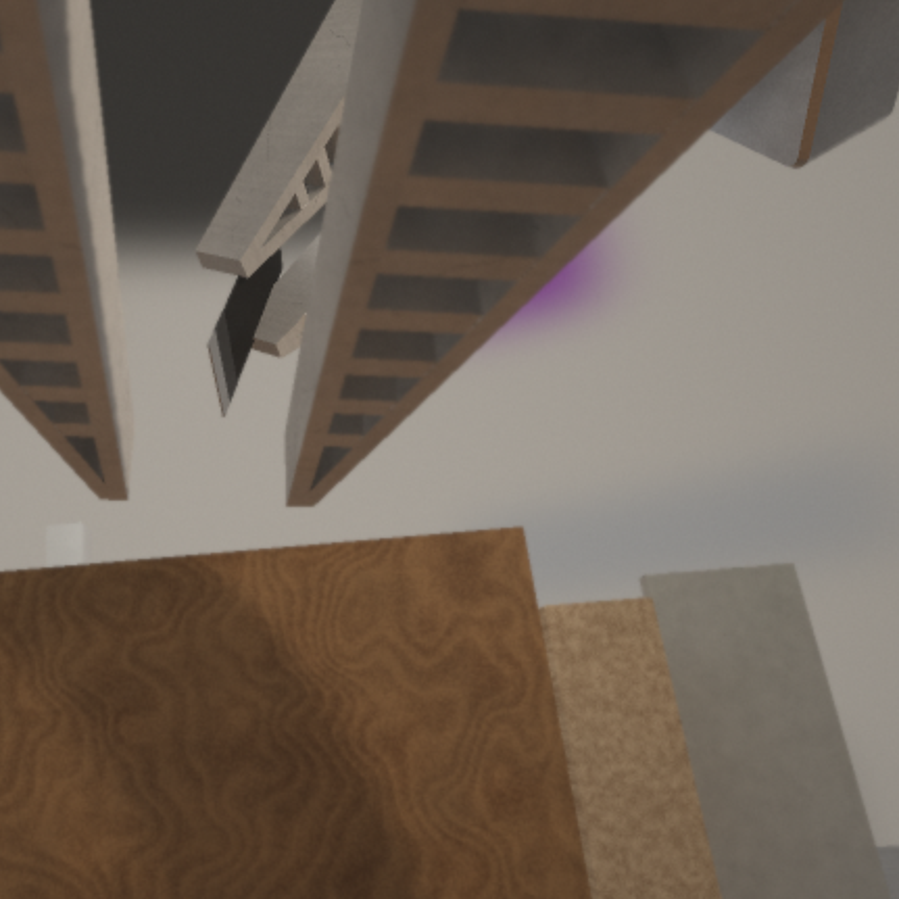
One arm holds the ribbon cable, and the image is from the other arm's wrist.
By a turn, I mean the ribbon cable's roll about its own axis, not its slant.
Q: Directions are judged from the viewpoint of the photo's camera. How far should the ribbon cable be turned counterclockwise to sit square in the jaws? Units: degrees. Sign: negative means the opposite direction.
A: 13
